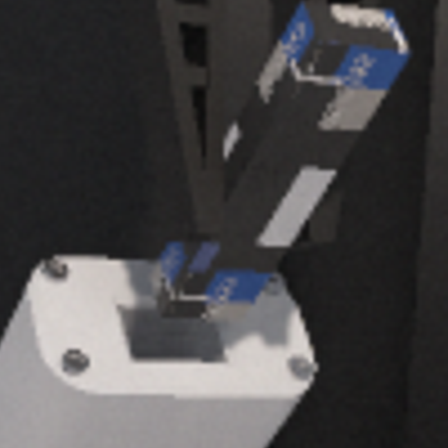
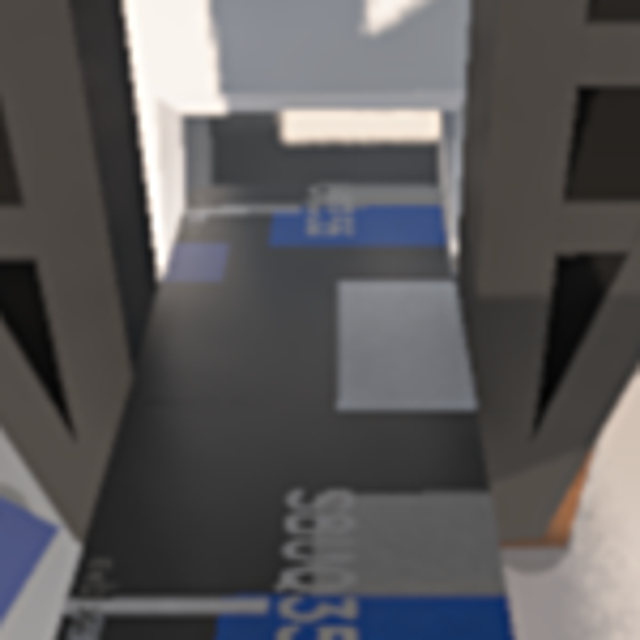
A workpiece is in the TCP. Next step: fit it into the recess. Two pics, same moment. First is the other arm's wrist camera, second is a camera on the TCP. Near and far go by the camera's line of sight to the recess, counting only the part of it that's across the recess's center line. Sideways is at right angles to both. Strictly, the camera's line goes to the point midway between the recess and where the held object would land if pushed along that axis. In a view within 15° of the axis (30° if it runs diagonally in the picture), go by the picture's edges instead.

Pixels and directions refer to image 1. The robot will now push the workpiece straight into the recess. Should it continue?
Yes. It's lined up and straight, so push it straight in.
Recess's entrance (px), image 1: x=176, y=328
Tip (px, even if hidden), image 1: x=194, y=301
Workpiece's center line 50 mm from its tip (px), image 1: x=301, y=120
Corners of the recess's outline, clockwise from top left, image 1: x=121, y=300, x=215, y=304, x=230, y=357, x=134, y=354
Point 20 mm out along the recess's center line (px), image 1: x=213, y=264
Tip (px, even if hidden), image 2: x=314, y=249
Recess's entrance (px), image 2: x=319, y=200
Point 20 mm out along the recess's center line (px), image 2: x=314, y=280
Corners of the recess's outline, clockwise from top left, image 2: x=179, y=117, x=456, y=115, x=454, y=281, x=185, y=283
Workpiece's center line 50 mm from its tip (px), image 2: x=297, y=557
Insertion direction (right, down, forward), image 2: [0.01, -0.37, 0.93]
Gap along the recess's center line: 9.9 mm
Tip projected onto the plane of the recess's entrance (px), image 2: x=317, y=211
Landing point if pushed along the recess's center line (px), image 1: x=176, y=332
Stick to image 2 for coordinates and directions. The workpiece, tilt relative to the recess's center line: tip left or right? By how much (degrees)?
Left, 0.1°
